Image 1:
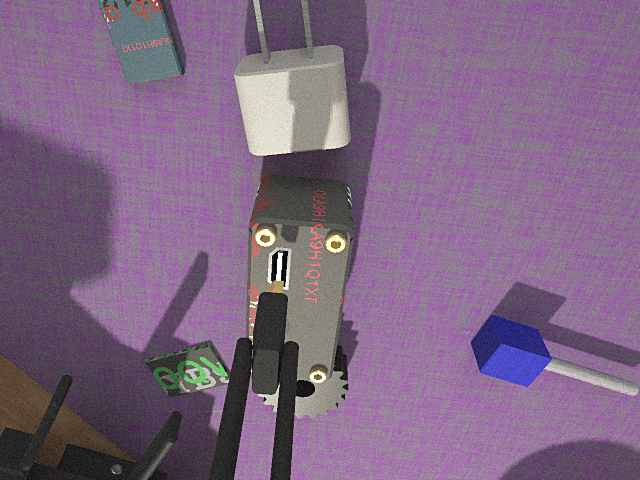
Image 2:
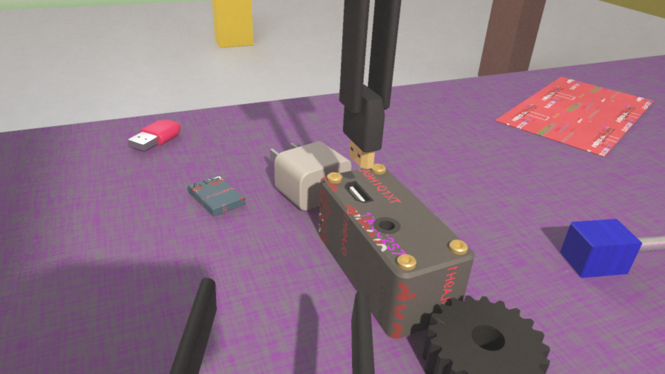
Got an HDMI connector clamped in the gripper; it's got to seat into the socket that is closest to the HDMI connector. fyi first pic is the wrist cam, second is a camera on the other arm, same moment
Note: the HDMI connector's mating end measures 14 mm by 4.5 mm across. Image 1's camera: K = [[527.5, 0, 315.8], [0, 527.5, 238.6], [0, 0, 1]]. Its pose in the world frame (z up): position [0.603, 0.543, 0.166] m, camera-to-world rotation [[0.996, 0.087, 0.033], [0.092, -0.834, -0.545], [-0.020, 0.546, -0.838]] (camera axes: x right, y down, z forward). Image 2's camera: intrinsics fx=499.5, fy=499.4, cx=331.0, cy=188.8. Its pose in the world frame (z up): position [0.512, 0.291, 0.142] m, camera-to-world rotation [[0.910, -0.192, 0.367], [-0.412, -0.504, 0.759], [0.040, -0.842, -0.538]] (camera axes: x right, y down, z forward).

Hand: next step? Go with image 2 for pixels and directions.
It's lined up and straight, so push it straight in.
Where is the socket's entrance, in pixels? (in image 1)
(279, 268)
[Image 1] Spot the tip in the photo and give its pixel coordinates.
(275, 298)
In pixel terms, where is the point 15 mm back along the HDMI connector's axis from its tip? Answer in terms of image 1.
(270, 333)
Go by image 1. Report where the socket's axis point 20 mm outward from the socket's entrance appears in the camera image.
(273, 309)
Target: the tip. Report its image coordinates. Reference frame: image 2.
(359, 160)
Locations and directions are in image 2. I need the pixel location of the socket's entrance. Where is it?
(357, 192)
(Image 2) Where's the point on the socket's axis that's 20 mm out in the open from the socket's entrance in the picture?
(360, 149)
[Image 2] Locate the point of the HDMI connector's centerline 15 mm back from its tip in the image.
(362, 126)
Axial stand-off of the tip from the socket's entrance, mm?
14.8 mm
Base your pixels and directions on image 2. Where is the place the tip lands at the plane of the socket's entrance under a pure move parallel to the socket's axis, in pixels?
(357, 192)
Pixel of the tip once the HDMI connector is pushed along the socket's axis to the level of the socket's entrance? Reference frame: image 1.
(279, 268)
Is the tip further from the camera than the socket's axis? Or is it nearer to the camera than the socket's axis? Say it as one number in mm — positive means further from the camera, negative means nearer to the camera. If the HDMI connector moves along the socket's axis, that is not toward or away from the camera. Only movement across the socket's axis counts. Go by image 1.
0.1
